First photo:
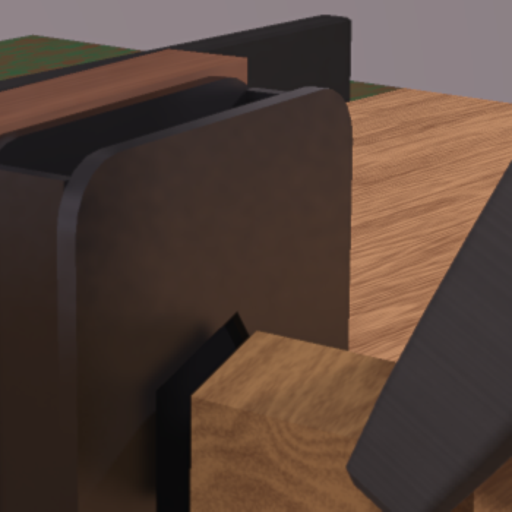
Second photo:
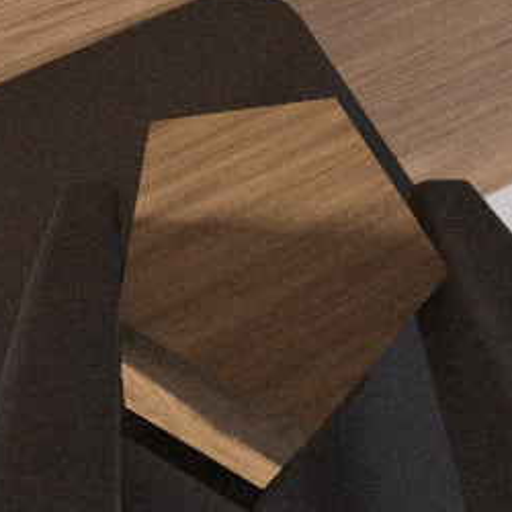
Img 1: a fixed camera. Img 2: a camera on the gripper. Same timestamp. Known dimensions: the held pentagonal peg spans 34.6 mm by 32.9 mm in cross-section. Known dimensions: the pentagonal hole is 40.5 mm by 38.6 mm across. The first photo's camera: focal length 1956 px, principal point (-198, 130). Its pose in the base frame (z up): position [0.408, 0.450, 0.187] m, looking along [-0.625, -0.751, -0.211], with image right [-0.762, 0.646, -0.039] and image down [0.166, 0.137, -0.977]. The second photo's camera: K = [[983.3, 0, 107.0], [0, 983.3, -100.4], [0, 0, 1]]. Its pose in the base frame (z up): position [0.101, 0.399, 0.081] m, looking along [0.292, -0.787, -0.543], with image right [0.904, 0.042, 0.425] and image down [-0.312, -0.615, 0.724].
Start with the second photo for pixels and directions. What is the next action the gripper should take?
It's lined up and straight, so slide it straight in.
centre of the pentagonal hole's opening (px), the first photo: (214, 433)
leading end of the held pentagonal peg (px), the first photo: (238, 431)
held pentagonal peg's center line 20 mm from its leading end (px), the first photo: (339, 457)
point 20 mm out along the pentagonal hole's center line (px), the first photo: (313, 460)
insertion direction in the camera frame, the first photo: [-0.71, -0.12, 0.70]
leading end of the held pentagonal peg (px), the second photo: (236, 347)
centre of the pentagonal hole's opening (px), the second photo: (224, 344)
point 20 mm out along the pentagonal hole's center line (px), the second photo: (233, 311)
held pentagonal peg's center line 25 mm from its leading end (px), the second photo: (250, 303)
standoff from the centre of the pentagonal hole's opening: 5.3 mm
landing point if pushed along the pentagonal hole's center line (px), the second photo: (233, 354)
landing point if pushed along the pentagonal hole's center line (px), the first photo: (213, 424)

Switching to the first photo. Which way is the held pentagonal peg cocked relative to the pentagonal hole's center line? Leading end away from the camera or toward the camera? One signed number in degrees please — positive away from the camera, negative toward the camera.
0.0

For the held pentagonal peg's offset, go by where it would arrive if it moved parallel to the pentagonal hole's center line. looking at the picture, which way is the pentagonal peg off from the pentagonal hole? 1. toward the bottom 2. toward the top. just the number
2

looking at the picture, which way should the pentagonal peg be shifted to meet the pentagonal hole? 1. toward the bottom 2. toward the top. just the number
1

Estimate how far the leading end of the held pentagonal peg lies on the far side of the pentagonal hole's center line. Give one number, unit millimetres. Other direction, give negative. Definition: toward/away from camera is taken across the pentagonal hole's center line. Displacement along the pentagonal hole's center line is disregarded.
-1.3

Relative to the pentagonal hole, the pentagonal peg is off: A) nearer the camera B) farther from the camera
A
